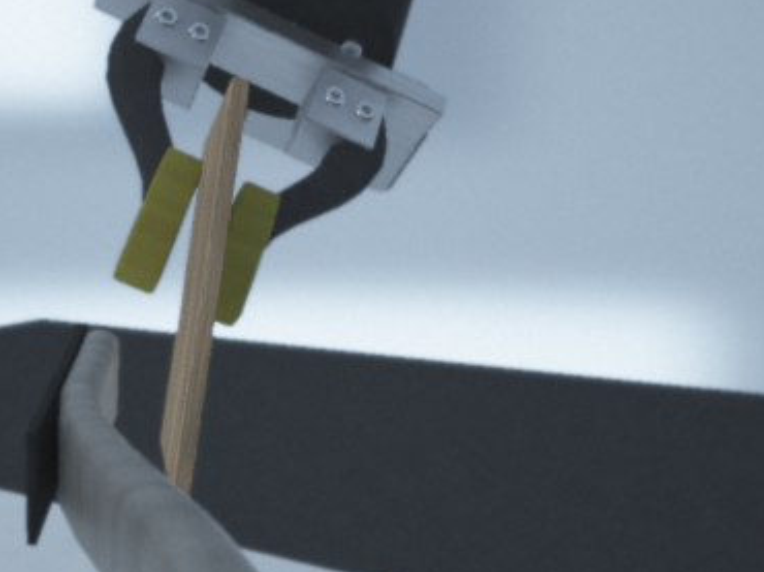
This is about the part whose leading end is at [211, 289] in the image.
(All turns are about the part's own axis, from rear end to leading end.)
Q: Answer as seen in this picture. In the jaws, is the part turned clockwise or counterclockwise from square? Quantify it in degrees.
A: Counterclockwise, 14°
